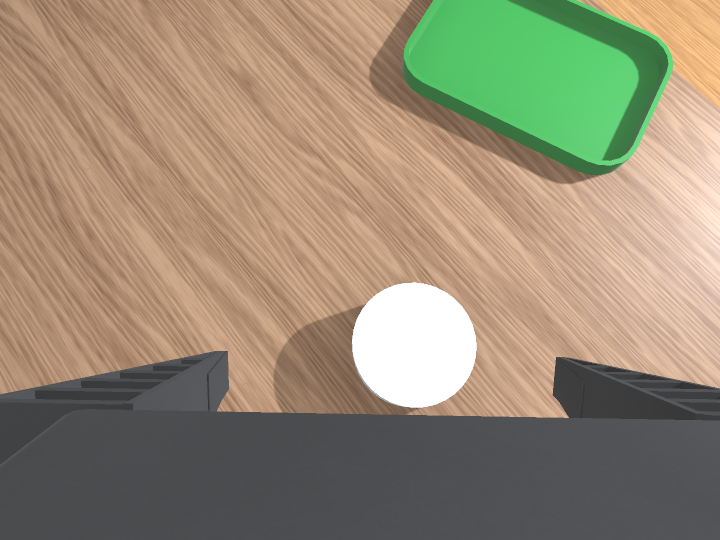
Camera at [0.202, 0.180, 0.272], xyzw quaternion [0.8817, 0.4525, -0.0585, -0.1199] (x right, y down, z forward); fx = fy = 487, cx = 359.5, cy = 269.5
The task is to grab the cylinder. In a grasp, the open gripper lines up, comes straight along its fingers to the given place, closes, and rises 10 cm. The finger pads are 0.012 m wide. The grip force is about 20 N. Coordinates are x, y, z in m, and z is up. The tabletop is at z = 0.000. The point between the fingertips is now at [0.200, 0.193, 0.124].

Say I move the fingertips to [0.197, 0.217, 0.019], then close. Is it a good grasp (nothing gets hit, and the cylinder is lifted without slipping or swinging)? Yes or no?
Yes

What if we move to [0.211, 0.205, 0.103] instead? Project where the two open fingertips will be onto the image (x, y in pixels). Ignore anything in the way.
[291, 379] and [577, 384]

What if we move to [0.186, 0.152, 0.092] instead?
[129, 411] and [404, 416]

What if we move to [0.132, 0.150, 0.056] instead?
[103, 312] and [320, 315]

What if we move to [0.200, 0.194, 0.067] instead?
[265, 378] and [501, 382]

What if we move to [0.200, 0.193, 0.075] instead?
[259, 378] and [506, 382]

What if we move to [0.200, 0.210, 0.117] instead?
[280, 339] and [586, 345]

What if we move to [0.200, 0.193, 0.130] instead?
[222, 368] and [563, 374]

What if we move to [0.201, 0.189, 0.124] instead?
[215, 381] and [543, 387]
